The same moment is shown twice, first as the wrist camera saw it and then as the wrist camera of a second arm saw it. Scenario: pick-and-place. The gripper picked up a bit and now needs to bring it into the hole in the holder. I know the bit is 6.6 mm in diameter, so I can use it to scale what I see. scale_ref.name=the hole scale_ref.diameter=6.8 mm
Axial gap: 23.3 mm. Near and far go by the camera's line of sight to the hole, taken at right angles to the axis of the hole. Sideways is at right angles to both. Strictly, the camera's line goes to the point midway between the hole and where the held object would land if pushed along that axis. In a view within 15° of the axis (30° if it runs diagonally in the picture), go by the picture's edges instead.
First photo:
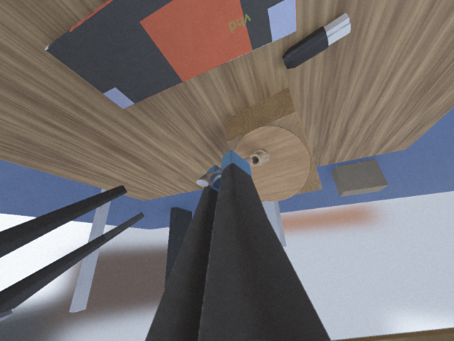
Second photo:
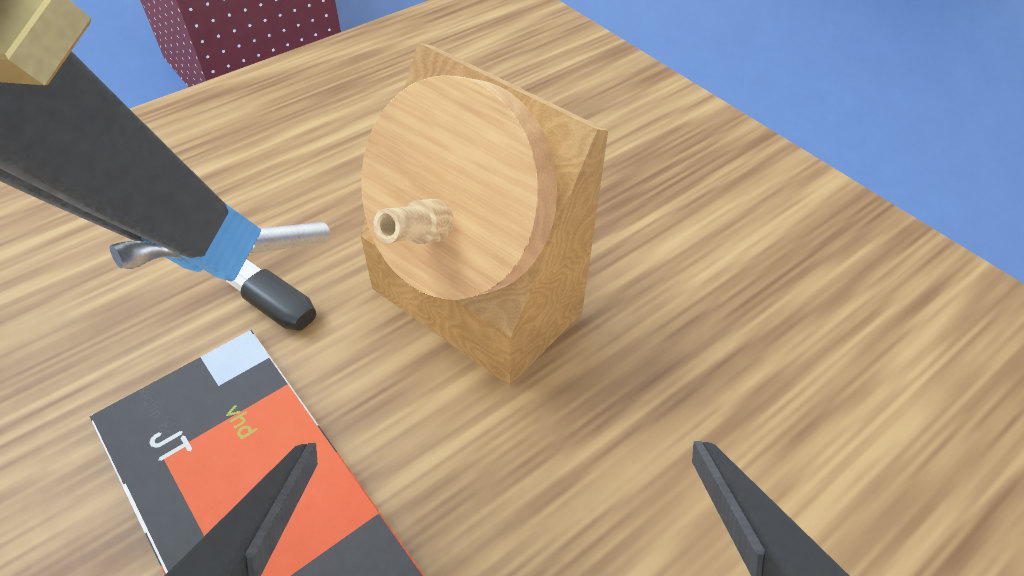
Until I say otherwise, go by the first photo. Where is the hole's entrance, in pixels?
(254, 160)
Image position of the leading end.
(248, 160)
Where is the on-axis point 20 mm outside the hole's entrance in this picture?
(247, 163)
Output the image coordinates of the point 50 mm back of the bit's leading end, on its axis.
(217, 176)
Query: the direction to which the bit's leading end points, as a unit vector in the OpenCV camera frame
[0.44, -0.21, 0.87]
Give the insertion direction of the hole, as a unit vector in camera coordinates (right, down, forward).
[0.44, -0.21, 0.87]
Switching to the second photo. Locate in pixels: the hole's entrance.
(386, 226)
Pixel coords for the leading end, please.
(324, 232)
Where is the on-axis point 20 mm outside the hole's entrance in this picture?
(341, 231)
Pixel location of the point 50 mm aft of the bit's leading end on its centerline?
(170, 250)
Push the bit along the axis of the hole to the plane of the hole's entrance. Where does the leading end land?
(376, 226)
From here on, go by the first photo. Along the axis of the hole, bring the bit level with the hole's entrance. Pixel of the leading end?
(257, 156)
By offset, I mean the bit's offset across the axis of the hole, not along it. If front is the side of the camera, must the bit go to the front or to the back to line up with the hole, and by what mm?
To the back, 3.8 mm.
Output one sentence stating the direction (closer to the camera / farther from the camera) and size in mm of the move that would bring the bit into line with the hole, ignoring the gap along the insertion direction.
Move it 3.8 mm farther from the camera.
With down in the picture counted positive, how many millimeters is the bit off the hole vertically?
-1.6 mm
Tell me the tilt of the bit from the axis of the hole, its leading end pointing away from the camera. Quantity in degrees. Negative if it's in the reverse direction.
0
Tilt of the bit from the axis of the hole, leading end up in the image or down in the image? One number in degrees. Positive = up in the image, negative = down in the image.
0
